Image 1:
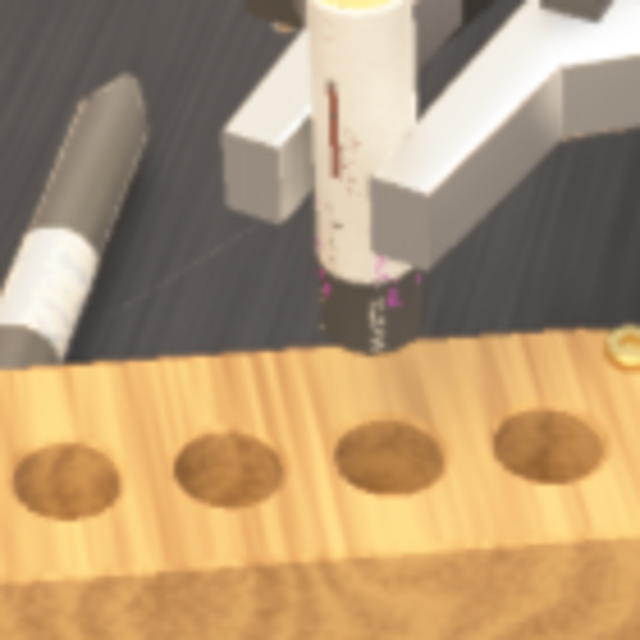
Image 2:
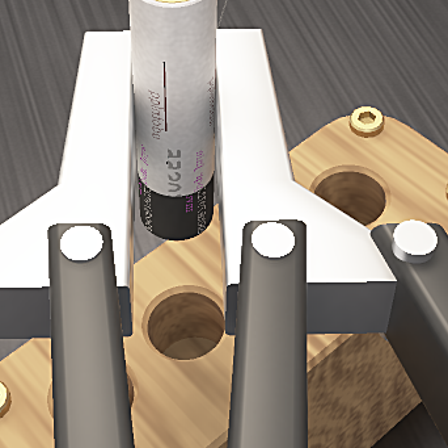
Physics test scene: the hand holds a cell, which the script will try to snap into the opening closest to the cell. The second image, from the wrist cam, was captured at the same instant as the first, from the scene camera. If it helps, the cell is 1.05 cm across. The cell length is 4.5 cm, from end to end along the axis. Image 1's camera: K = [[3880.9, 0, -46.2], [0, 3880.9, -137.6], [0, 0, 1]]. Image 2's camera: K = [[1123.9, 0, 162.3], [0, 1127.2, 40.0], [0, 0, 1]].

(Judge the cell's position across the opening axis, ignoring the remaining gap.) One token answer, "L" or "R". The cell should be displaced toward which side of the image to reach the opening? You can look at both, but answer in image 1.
R
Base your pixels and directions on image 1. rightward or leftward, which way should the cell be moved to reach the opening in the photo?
rightward
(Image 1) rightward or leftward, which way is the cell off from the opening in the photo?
leftward
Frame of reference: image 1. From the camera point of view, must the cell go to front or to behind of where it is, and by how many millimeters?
To behind, 3.4 mm
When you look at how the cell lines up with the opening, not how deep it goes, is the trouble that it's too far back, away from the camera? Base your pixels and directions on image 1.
No
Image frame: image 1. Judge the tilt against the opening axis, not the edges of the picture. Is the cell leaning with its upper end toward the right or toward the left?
Its upper end is leaning toward the left.
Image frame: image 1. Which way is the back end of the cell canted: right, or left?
It's canted left.
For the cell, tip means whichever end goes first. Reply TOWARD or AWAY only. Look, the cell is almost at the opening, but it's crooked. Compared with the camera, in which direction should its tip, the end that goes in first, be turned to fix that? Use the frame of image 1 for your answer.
AWAY
